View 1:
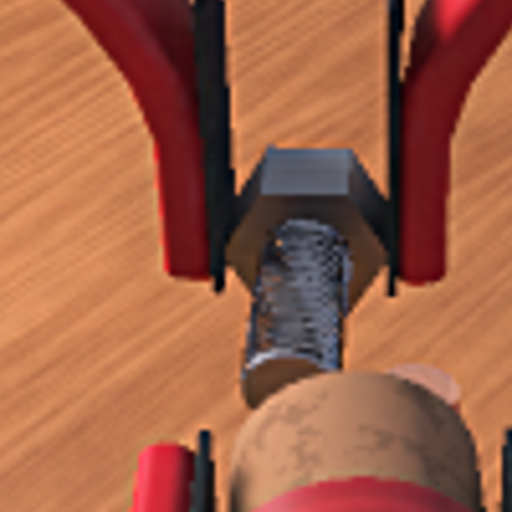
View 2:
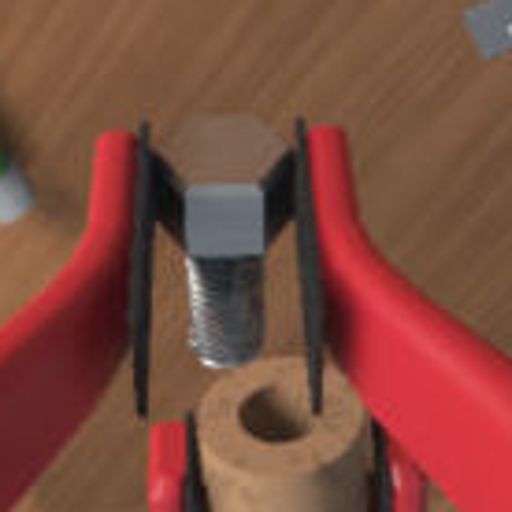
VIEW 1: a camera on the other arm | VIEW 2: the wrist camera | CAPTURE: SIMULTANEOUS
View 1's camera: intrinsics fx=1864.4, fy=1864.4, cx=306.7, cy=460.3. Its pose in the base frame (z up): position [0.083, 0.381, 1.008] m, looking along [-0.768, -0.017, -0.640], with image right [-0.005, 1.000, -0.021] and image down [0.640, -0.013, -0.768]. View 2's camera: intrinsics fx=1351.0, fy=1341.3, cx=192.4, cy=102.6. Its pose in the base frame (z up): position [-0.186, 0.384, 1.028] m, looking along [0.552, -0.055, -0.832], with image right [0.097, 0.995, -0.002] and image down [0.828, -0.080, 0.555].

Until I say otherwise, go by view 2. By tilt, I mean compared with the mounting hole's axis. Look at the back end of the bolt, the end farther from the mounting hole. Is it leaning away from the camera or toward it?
Toward it

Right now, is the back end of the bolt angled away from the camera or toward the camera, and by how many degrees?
Toward the camera, 5 degrees

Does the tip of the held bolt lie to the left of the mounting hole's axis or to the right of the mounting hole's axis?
Left

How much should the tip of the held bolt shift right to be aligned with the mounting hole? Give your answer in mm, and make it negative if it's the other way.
+6

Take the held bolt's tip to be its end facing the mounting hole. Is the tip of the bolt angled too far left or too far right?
Too far left

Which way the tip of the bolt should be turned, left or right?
It should be turned to the right.

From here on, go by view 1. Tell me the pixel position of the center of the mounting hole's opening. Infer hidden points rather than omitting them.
(353, 473)

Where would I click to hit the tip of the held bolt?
(289, 392)

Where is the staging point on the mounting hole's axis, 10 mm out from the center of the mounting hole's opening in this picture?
(350, 409)

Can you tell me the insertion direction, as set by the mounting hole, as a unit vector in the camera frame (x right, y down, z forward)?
[0.01, 0.60, -0.80]

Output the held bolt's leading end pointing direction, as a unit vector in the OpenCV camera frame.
[-0.07, 0.66, -0.75]

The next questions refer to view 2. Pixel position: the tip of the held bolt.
(227, 343)

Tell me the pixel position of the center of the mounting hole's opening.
(279, 413)

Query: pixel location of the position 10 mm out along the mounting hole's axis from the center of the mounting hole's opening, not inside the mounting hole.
(273, 358)

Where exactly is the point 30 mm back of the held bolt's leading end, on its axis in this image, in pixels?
(223, 166)

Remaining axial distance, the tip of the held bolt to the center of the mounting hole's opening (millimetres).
13 mm

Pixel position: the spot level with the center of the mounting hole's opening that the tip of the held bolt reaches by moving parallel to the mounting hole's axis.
(237, 416)

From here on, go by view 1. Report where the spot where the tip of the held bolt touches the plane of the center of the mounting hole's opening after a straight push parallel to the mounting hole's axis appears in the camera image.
(289, 475)
